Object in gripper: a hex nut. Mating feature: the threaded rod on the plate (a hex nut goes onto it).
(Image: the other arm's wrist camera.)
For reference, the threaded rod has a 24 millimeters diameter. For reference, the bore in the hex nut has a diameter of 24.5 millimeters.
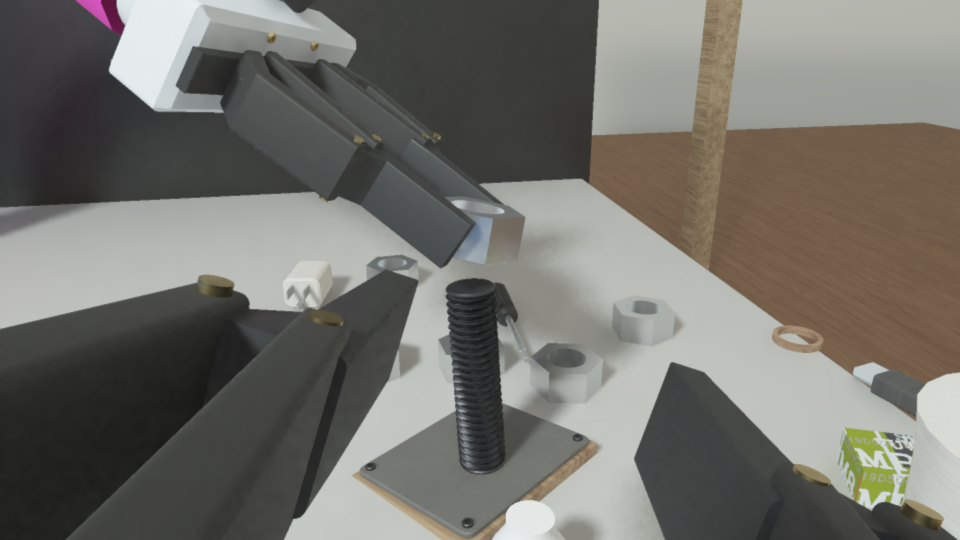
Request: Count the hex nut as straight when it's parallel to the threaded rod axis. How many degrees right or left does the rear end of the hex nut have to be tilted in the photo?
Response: 13.2° left.
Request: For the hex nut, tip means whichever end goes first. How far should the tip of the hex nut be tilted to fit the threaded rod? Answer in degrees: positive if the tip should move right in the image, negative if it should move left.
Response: +13.2°
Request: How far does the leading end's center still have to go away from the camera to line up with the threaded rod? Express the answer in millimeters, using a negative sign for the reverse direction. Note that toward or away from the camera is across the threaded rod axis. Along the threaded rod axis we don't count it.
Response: -0.5
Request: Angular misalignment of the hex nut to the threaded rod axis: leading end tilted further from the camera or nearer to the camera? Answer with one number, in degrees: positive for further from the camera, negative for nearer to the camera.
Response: -1.8
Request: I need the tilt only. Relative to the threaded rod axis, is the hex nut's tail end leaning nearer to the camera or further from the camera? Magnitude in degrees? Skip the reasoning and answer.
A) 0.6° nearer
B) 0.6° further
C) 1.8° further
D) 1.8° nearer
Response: C
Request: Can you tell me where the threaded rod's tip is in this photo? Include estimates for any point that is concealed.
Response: (470, 285)
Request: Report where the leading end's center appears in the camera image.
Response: (470, 250)
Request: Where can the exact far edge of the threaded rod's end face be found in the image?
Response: (469, 278)
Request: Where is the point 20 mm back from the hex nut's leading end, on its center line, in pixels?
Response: (477, 207)
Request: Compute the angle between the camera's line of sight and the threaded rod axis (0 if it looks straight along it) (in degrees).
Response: 70.4°
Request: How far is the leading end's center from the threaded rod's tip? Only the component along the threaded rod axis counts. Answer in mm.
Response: 16.9 mm
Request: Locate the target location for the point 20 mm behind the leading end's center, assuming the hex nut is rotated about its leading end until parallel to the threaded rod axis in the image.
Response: (467, 207)
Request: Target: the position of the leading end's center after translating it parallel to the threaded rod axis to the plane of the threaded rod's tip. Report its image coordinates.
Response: (472, 285)
